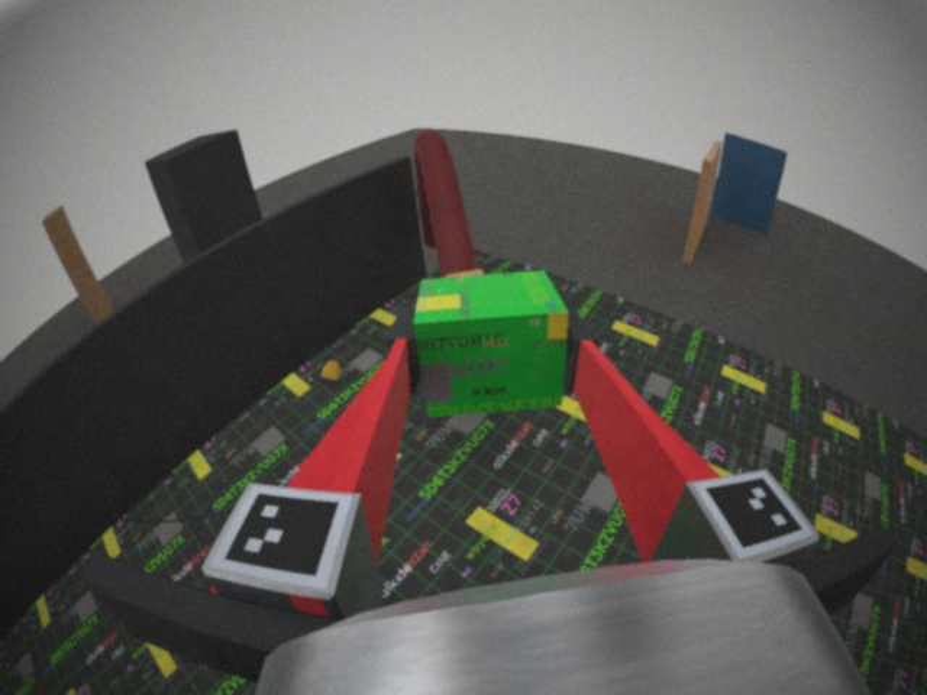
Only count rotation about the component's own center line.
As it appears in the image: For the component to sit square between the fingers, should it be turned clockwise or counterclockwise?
Clockwise
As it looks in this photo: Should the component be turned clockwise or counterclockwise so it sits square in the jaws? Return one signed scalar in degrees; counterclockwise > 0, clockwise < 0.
-5.0
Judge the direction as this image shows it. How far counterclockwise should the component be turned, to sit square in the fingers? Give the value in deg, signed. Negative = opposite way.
-5.0
